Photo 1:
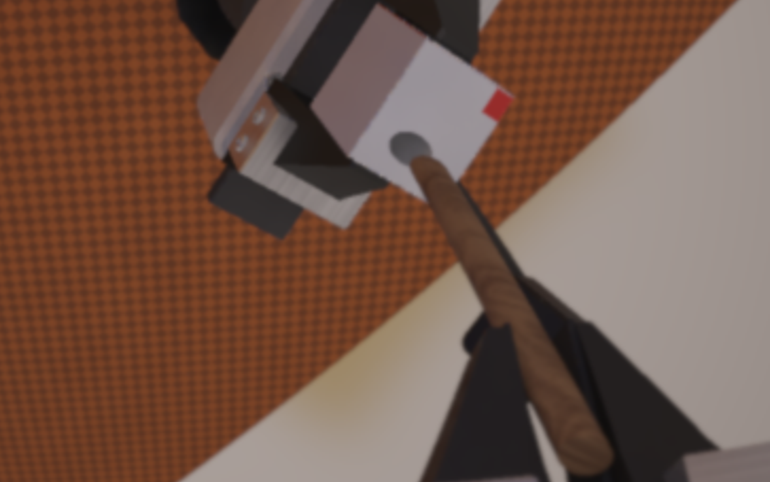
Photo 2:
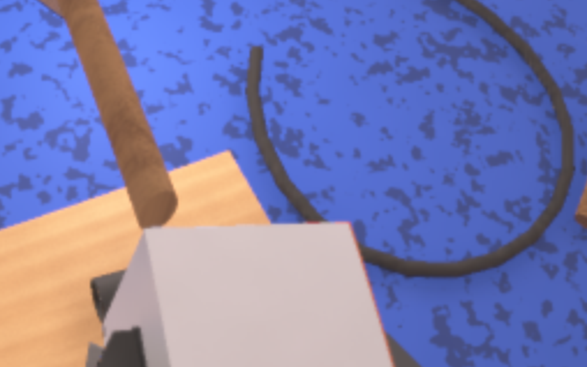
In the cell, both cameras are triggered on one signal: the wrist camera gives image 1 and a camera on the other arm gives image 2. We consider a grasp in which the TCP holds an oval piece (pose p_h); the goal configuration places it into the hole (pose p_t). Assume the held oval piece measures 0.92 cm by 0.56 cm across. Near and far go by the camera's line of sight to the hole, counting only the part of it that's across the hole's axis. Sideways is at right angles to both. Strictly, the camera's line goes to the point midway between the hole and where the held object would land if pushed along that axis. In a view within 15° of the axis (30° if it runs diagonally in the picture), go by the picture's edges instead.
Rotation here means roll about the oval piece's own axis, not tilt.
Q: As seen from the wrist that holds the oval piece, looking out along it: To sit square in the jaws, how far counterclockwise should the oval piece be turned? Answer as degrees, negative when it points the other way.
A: 32
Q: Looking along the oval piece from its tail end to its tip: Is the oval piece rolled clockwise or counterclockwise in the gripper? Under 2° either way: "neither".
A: clockwise
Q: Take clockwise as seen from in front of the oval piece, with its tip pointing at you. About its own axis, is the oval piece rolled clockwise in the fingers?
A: no
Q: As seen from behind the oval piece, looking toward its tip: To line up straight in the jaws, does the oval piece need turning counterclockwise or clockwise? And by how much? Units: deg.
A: 32° counterclockwise
